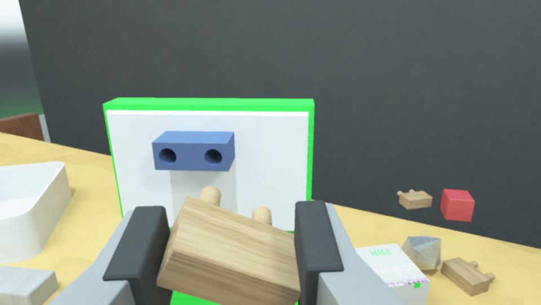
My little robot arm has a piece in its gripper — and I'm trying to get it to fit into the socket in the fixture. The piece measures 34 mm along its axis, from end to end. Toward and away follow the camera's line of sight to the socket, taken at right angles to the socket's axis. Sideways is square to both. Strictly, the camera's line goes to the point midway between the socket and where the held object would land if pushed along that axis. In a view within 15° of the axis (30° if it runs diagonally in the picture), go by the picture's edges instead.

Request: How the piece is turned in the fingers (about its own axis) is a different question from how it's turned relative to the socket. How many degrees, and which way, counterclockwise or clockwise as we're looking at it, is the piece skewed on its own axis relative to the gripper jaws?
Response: 28 degrees clockwise
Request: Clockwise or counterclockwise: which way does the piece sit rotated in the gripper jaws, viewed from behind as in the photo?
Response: Clockwise
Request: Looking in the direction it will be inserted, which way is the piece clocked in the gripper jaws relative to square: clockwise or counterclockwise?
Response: Clockwise
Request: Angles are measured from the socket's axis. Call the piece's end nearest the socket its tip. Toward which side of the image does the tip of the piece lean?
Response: Left
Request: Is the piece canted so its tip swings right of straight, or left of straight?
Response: Left
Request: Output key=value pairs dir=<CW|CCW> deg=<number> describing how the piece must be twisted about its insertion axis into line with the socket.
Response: dir=CCW deg=28
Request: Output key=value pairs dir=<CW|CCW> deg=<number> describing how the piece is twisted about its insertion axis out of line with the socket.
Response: dir=CW deg=28
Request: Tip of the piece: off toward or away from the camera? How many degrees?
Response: Toward, 5°
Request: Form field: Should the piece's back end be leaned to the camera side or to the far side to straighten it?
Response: The back end should be leaned 5° to the camera side.
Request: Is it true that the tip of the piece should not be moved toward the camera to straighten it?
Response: Yes
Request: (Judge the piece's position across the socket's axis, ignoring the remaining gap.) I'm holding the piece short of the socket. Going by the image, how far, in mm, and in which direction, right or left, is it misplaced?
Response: 21.8 mm, right
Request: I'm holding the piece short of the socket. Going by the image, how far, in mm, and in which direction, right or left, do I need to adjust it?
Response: 21.8 mm, left
